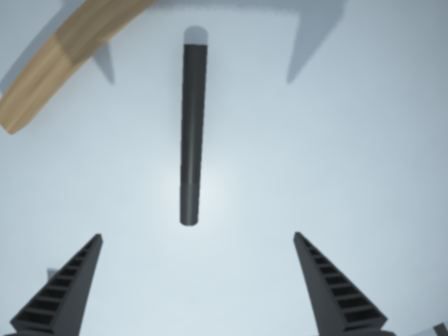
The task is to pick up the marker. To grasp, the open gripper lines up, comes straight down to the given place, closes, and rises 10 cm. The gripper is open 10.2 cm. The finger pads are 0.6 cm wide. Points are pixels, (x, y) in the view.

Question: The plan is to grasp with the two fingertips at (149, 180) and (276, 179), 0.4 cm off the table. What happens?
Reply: It's held firmly, and lifts cleanly.
